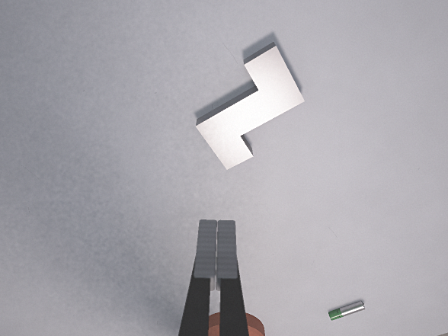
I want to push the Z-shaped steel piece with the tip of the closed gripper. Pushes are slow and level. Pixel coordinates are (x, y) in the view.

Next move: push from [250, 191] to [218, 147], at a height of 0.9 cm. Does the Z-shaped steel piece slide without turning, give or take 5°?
No
